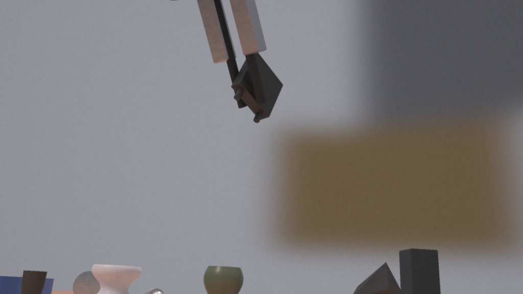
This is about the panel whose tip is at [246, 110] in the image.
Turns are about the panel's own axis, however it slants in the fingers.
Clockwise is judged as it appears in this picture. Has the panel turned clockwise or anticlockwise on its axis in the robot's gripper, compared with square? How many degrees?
9 degrees anticlockwise
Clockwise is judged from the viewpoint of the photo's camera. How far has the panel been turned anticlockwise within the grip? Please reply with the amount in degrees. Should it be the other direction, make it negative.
9
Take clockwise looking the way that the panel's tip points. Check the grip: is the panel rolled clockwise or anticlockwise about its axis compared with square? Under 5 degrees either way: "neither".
Clockwise
